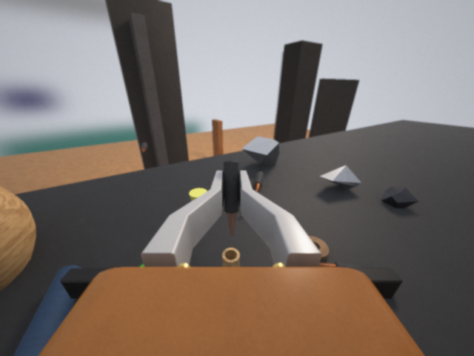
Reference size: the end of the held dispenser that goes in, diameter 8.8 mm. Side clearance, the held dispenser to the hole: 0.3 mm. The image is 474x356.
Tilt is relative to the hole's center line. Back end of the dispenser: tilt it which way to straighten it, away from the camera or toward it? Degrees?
Toward the camera, 21°
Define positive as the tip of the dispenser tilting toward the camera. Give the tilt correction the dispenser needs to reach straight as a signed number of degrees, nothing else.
-21
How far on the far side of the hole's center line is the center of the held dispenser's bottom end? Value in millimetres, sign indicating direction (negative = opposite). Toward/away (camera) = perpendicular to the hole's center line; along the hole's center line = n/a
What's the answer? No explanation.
+12
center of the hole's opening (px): [230, 254]
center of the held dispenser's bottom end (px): [231, 235]
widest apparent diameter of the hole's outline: 12 px
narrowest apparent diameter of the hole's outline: 10 px
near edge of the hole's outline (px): [230, 259]
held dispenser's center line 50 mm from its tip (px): [231, 174]
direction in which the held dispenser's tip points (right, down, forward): [0.01, 1.00, 0.09]
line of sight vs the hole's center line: 41°
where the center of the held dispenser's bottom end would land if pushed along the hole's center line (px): [231, 242]
